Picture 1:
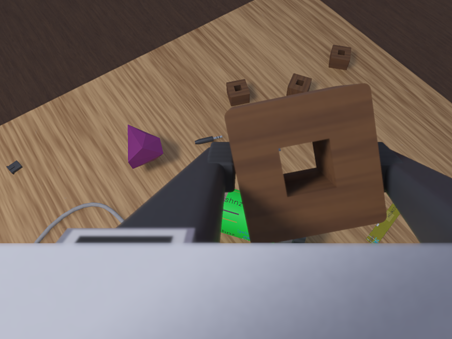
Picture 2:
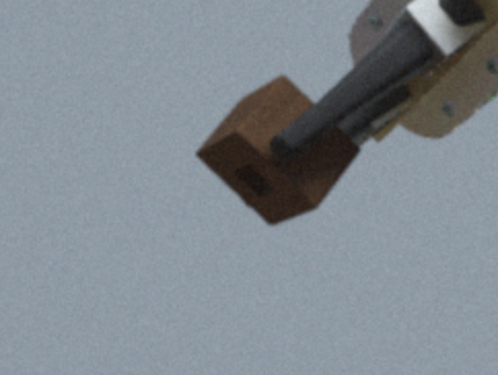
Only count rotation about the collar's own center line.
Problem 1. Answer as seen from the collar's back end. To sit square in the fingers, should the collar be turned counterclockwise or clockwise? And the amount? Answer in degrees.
Clockwise, 11 degrees
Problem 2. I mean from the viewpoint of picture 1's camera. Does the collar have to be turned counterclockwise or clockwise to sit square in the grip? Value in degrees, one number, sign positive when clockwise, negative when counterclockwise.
11
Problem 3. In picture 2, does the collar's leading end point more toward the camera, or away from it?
Toward
